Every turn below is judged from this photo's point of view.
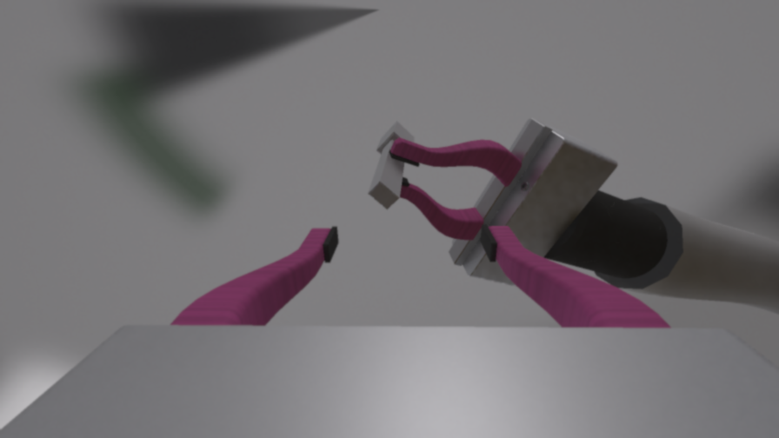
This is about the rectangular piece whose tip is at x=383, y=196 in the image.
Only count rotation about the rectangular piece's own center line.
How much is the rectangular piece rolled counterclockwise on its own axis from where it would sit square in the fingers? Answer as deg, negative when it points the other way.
-19
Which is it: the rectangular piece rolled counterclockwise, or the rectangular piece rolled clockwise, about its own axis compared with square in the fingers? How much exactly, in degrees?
19 deg clockwise
